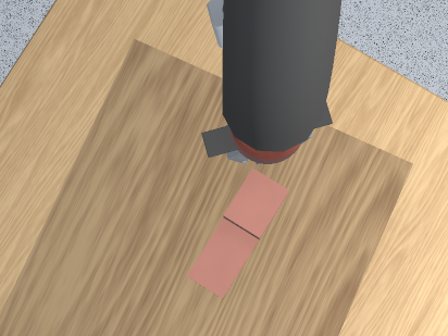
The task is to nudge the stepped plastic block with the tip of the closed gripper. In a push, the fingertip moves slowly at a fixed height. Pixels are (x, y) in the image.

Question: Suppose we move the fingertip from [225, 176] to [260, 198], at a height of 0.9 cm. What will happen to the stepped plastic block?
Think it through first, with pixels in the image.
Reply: In the image, it goes mostly right.
The center of mass is at [243, 225].
The push's line passes above the center of mass.
Pushing right, above the center of mass, turns it clockwise.
Answer: It slides, and turns clockwise by about 25° (seen from above).
